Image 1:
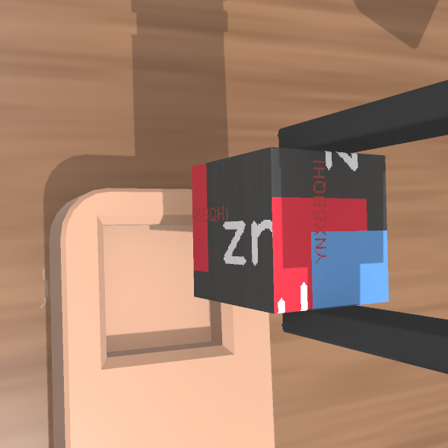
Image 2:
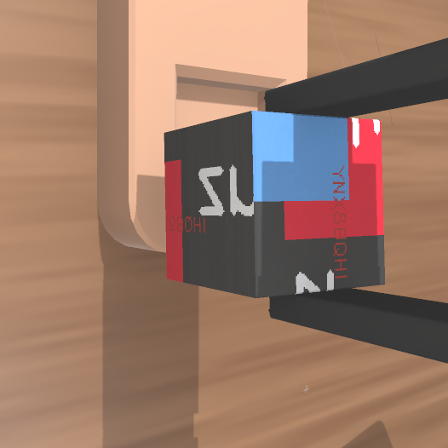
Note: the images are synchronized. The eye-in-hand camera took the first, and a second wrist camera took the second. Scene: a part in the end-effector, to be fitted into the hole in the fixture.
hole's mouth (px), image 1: (168, 287)
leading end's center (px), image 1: (244, 230)
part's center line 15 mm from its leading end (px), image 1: (298, 229)
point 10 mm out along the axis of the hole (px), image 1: (190, 291)
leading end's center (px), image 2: (223, 204)
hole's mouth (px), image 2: (234, 147)
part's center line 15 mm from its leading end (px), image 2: (283, 203)
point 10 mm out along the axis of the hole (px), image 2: (270, 143)
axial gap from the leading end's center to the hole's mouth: 10.5 mm
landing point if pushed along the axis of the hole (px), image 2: (187, 203)
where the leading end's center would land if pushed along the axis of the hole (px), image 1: (217, 232)

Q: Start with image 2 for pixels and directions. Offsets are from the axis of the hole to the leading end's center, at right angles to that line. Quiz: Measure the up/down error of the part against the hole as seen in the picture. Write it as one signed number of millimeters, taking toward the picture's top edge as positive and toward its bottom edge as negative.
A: -11.8 mm

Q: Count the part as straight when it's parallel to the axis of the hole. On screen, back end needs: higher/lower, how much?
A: Lower, 2°

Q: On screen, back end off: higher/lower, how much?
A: Higher, 2°

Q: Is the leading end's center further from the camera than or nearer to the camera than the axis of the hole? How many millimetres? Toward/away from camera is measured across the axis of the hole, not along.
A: nearer, 14.0 mm

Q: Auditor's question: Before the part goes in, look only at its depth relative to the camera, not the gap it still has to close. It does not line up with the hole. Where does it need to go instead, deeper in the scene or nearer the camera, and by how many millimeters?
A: Deeper in the scene, 14.0 mm

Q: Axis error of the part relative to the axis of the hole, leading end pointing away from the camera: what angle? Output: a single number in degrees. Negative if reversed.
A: 5

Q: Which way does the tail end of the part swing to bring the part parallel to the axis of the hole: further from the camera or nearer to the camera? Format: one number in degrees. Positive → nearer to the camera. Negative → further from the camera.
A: -5

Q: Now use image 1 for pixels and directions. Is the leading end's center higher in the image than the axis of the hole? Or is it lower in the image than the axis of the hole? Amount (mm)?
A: higher, 13.3 mm

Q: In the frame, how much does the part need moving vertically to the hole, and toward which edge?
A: 13.3 mm, toward the bottom edge

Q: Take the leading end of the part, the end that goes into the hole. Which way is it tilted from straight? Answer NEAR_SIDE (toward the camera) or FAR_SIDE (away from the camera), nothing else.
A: NEAR_SIDE

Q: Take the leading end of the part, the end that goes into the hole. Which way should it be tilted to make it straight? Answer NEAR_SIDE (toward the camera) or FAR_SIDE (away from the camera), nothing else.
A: FAR_SIDE
